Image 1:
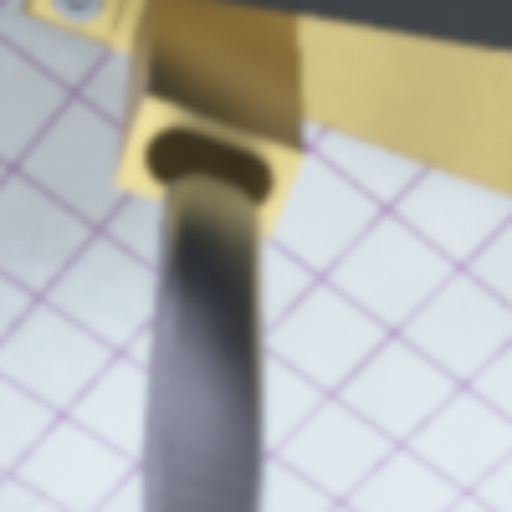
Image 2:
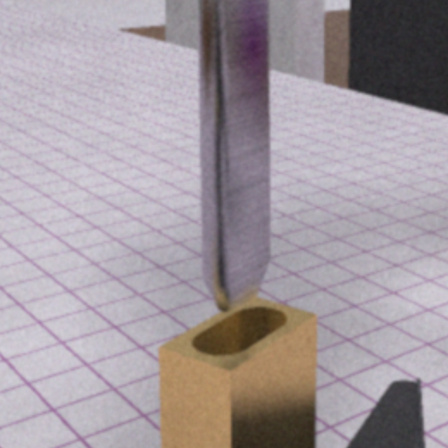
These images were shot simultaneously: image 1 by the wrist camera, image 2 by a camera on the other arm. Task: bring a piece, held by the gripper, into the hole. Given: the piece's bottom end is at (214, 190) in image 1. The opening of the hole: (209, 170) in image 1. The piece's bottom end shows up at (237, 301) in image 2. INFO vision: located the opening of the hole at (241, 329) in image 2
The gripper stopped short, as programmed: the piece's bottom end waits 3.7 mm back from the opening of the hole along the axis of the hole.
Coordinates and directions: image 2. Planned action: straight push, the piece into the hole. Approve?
Yes. It's lined up and straight, so slide it straight in.
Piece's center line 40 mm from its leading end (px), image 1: (205, 422)
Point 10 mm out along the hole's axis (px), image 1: (207, 218)
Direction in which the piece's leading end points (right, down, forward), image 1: [-0.06, -0.65, 0.76]
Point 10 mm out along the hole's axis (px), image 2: (240, 247)
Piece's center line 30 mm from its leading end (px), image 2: (235, 42)
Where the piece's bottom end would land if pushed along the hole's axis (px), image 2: (237, 331)
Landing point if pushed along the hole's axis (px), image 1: (214, 172)

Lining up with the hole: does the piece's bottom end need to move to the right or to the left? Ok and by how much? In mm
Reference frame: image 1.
Left, 0.5 mm
